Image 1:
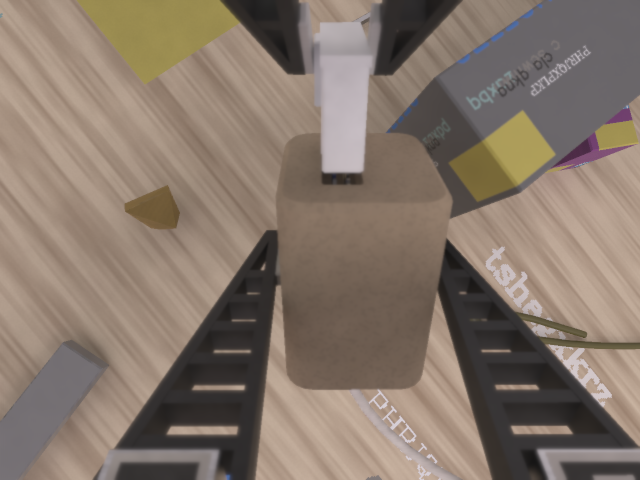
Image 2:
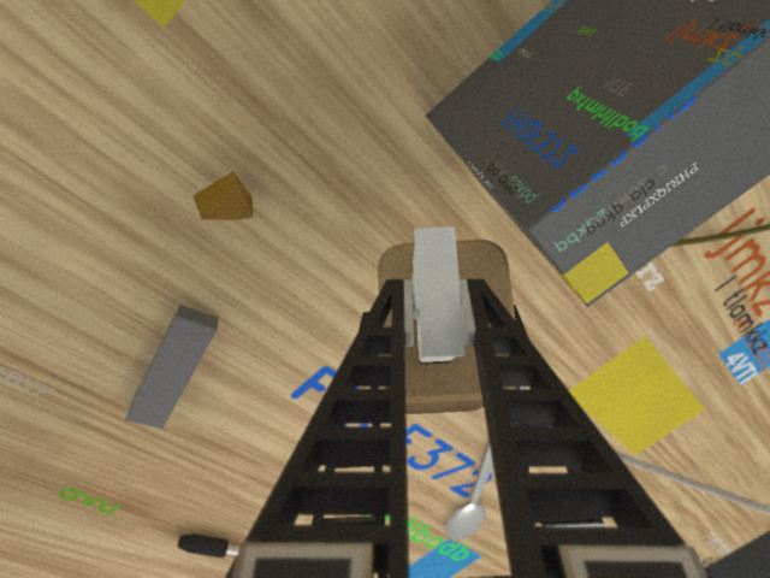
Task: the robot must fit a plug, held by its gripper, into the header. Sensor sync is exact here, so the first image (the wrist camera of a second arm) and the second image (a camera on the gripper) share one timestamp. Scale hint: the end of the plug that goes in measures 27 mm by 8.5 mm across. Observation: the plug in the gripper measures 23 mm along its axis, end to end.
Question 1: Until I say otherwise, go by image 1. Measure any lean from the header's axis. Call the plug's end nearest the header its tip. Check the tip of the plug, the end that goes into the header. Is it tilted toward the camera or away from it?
Away from it

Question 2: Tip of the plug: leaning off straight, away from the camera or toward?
Away

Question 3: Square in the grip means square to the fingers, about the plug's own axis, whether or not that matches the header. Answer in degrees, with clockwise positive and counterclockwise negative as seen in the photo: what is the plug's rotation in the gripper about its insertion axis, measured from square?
-3°
